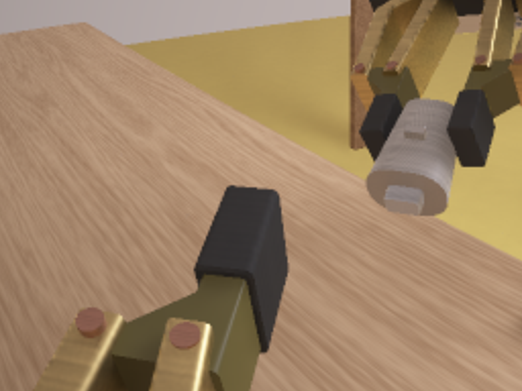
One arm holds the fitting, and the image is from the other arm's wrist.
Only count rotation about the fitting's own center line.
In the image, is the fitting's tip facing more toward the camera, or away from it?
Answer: Toward
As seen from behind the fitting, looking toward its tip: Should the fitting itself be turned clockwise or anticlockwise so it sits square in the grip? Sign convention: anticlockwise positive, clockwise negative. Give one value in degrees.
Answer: -12
